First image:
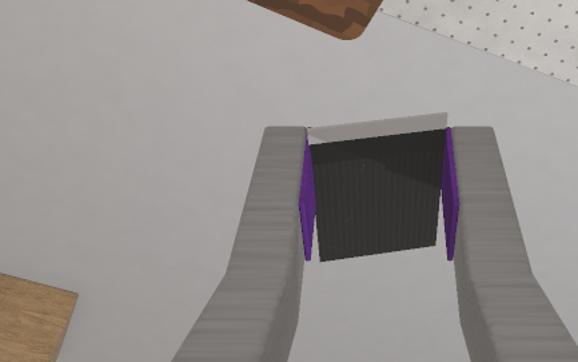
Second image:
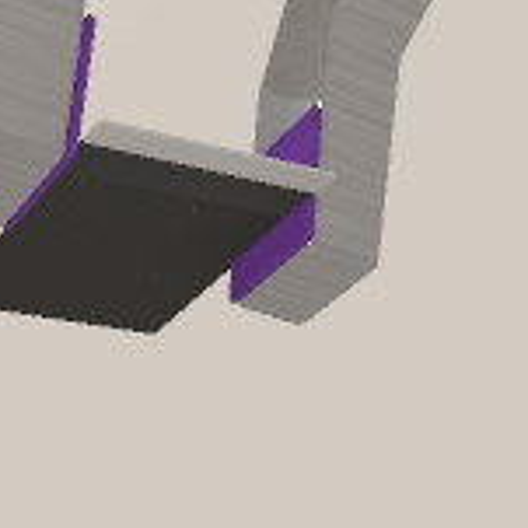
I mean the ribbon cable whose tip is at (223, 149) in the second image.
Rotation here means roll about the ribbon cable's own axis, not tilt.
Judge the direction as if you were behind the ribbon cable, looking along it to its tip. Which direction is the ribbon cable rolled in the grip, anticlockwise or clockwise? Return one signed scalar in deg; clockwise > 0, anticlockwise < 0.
9
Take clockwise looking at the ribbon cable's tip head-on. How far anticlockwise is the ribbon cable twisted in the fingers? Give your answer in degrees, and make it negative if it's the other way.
9
